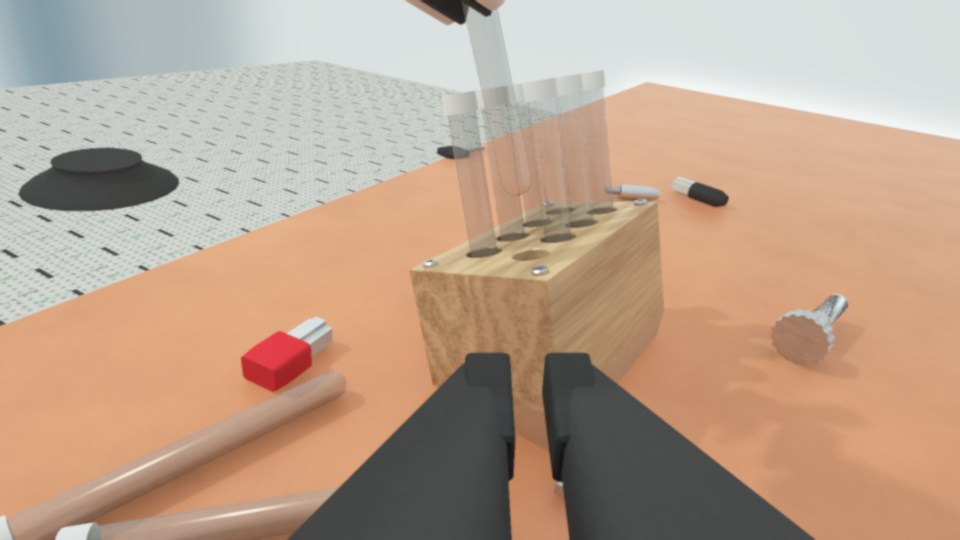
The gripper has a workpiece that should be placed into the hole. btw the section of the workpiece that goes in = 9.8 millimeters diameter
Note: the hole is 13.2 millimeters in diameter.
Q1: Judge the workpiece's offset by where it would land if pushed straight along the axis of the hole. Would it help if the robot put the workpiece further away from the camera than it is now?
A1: Yes
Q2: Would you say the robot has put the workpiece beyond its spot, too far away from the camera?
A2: No
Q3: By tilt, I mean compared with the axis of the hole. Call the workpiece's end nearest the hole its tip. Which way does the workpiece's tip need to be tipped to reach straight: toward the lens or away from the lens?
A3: Toward the lens, by 3°.
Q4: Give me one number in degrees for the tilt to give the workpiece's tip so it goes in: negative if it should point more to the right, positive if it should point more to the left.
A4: +4°
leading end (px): (519, 194)
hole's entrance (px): (530, 254)
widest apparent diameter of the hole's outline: 38 px
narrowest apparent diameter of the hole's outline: 11 px
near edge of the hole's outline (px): (531, 259)
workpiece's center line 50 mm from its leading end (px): (485, 32)
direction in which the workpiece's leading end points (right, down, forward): [0.22, 0.91, 0.34]
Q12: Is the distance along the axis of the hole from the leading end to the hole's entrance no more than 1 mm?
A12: no
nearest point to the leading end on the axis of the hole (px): (522, 191)
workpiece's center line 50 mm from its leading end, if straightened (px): (497, 30)
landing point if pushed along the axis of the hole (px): (528, 259)
